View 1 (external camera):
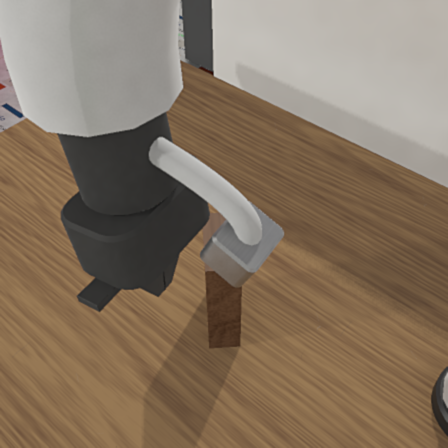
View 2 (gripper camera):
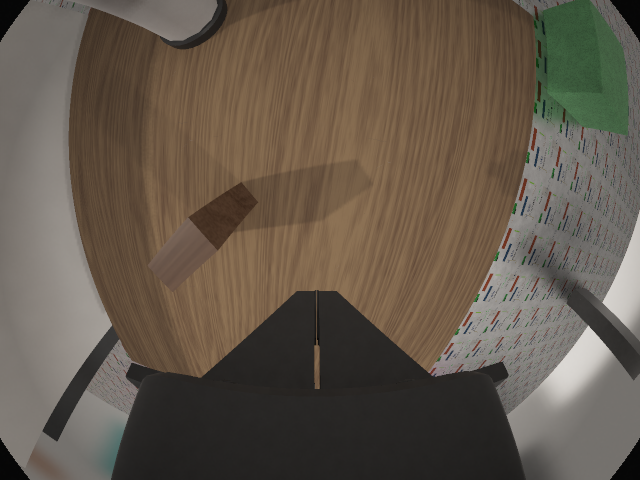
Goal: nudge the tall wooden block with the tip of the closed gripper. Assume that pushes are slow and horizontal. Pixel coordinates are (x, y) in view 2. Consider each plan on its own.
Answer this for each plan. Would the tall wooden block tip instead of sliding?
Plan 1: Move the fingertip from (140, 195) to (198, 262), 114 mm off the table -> Yes.
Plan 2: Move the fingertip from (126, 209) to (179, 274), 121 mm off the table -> Yes.
